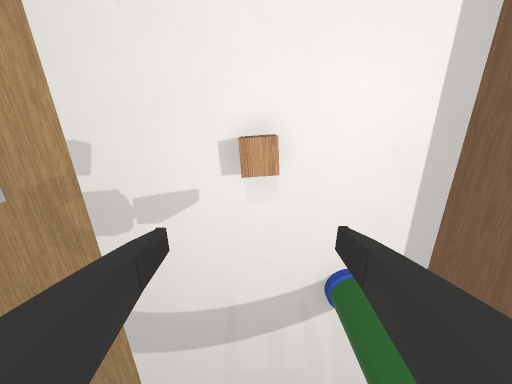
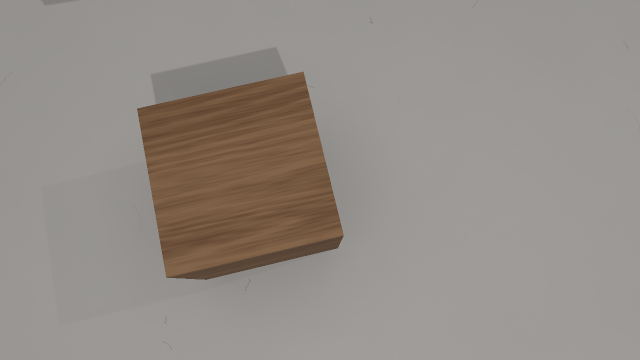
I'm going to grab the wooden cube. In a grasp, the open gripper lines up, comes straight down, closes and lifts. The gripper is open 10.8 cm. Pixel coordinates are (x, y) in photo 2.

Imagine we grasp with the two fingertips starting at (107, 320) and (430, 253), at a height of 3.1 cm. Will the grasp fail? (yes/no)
yes
